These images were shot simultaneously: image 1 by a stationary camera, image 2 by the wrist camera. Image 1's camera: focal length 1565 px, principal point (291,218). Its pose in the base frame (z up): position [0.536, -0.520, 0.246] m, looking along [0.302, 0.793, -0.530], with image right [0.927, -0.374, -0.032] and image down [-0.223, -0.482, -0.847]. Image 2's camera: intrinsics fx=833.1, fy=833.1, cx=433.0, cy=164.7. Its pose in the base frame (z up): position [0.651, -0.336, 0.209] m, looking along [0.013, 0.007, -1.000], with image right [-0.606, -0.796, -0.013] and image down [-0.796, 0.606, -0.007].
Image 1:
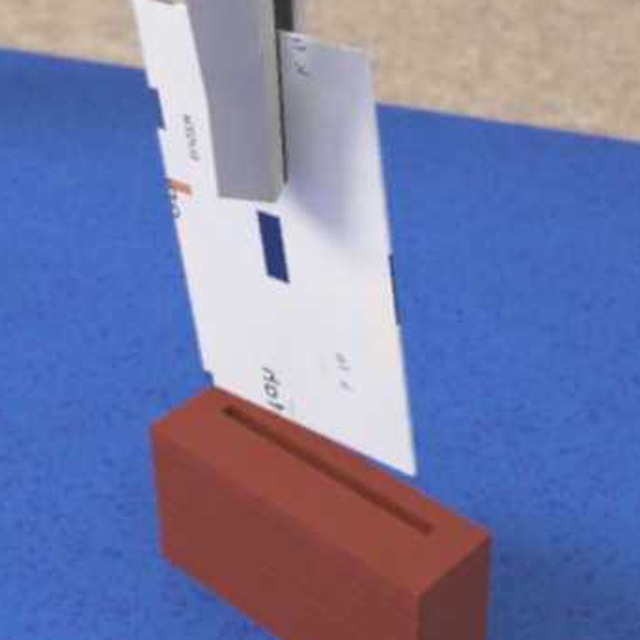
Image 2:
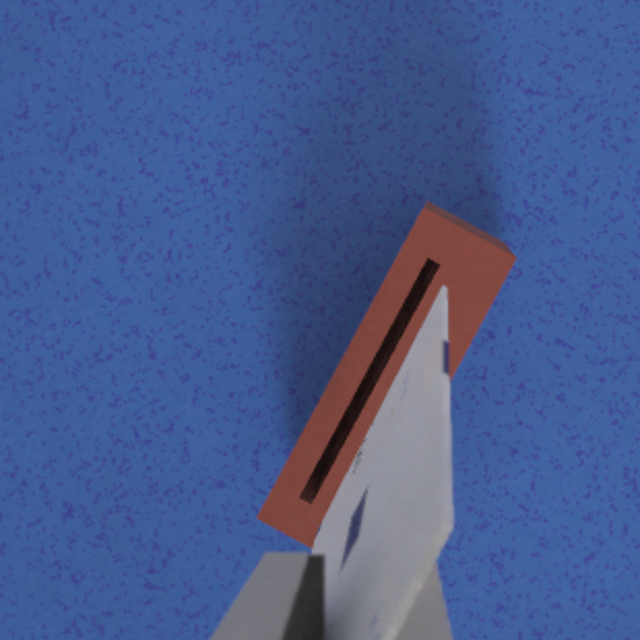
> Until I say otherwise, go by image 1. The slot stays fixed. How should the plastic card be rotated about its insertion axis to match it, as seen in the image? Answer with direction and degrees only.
clockwise 1.6 degrees
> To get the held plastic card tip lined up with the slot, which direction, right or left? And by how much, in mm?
Right, 3.1 mm
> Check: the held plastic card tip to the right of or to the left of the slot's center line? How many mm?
Left, 3.1 mm
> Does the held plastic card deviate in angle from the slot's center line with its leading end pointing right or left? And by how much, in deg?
Right, 5.5°
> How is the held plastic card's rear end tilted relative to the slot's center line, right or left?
Left
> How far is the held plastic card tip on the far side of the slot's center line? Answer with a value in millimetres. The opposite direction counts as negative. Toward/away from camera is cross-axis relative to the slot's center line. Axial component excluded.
-2.7
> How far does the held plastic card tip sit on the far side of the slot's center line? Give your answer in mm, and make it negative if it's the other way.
-2.7
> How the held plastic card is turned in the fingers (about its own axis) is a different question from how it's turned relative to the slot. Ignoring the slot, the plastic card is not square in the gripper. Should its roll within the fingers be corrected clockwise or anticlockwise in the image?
Anticlockwise
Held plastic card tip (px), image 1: (306,425)
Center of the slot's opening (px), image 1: (323,466)
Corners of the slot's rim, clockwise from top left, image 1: (220,411), (230,404), (436,527), (426,535)
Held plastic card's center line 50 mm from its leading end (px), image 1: (271,205)
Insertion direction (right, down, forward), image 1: [0.03, 0.85, 0.53]
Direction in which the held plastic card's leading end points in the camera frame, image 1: [0.13, 0.85, 0.51]
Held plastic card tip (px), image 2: (381,410)
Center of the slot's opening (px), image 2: (369,381)
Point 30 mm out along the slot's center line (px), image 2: (353,425)
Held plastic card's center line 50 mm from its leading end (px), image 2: (353,557)
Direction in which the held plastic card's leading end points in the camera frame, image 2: [0.01, -0.09, 1.00]
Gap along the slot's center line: 12.9 mm
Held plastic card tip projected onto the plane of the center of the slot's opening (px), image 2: (386,392)
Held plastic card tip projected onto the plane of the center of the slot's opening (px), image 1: (307,475)
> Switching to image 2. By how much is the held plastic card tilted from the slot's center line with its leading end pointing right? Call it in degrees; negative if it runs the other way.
-1.8
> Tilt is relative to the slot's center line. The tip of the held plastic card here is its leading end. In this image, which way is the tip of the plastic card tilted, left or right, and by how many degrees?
Left, 1.8 degrees
